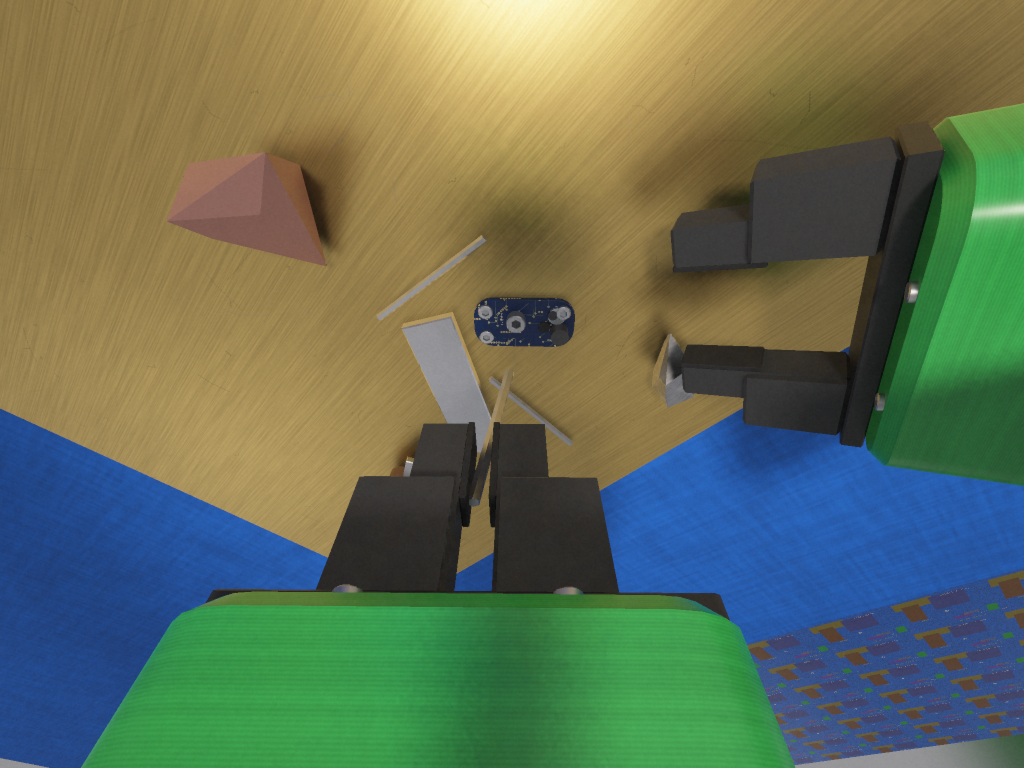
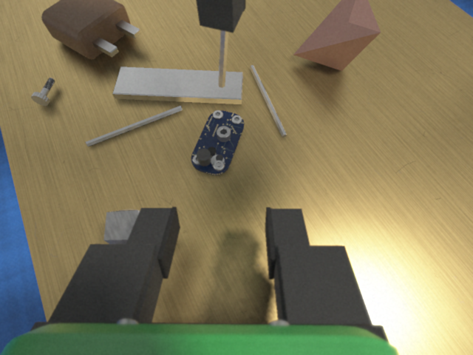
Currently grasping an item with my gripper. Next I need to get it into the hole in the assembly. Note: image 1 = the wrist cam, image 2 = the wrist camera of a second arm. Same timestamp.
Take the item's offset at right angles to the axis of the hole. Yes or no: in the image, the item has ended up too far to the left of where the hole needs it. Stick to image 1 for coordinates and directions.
Yes

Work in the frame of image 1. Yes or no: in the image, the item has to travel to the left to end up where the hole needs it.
No

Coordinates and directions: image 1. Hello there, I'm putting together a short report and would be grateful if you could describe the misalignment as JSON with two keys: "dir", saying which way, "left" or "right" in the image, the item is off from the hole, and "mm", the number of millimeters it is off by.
{"dir": "left", "mm": 1.2}

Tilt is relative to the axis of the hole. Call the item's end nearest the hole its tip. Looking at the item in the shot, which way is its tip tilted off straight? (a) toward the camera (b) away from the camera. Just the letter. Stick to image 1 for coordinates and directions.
b

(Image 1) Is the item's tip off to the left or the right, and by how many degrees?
The right, 6.1°

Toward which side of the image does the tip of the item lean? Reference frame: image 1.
Right
